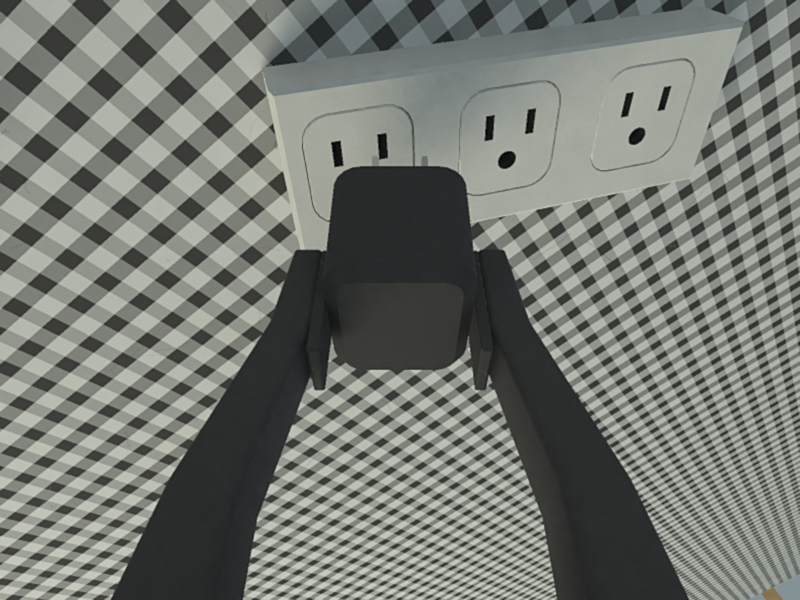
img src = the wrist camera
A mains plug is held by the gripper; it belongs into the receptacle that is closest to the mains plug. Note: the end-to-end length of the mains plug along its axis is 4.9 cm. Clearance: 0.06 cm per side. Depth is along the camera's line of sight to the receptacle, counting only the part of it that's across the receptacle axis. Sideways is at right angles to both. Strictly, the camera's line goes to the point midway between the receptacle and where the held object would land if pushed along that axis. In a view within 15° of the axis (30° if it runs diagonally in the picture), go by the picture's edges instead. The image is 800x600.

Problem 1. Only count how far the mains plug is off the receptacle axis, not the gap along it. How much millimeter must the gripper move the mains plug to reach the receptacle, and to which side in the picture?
7 mm to the left
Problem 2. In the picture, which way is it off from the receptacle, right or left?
right
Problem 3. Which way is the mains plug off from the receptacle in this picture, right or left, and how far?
Right, 7 mm
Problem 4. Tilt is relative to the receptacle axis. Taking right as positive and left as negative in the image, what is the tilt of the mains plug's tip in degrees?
18.8°
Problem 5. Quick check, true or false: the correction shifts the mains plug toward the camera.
True
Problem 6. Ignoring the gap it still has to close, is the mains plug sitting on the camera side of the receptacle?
No
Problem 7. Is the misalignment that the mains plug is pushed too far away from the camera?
Yes
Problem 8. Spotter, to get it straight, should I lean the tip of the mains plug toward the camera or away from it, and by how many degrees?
Away from the camera, 4.3°
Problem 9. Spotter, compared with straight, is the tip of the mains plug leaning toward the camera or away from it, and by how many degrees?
Toward the camera, 4.3°
